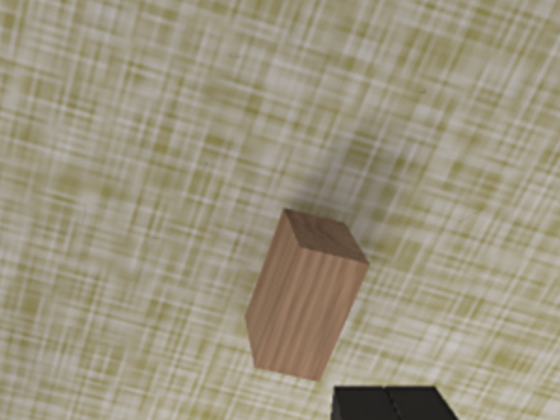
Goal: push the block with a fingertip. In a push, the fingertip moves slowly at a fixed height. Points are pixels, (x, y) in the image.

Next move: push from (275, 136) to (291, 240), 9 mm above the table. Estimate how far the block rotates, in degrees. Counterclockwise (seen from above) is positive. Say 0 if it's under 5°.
0
